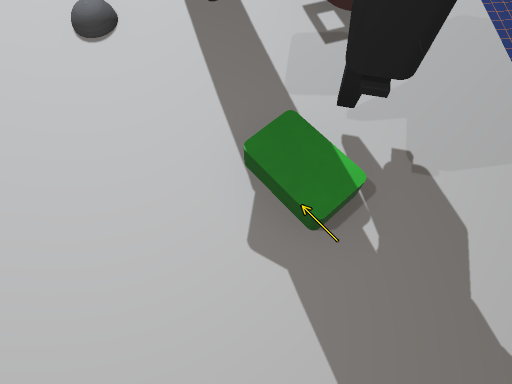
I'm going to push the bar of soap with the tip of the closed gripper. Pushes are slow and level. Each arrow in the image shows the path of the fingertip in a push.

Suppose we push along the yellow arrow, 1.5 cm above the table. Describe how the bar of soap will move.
It slides, and turns clockwise by about 15° (seen from above).
